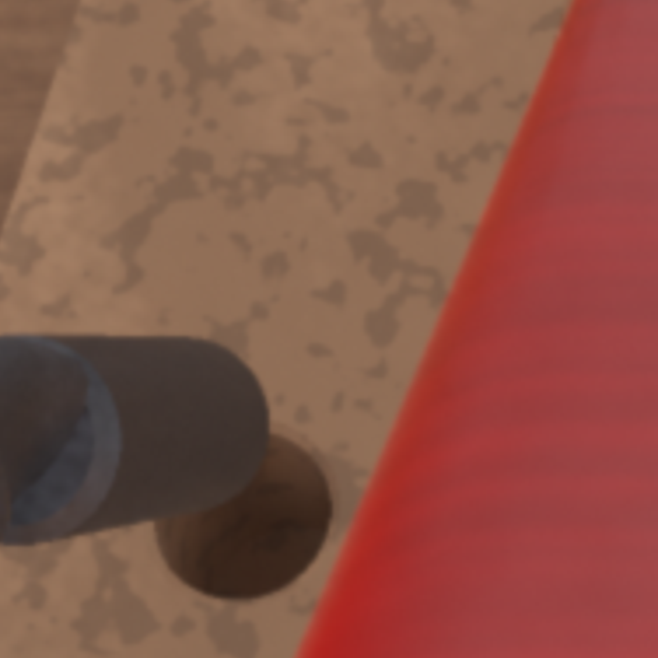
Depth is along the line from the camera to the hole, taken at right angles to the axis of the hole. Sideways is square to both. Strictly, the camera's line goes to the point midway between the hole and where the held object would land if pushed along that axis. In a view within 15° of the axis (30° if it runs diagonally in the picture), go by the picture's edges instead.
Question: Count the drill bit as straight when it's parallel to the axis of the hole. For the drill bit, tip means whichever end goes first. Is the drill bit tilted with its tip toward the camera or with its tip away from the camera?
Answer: It's tilted 19° with its tip away from the camera.
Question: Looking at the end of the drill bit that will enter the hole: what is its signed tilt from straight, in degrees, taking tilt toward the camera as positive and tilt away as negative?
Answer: -19°
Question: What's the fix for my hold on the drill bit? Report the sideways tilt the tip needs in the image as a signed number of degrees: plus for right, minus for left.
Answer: -13°
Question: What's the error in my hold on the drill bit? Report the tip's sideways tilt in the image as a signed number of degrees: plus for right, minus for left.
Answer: 13°
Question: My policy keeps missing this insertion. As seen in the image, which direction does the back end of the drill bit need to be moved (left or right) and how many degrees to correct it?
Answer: Right, 13 degrees
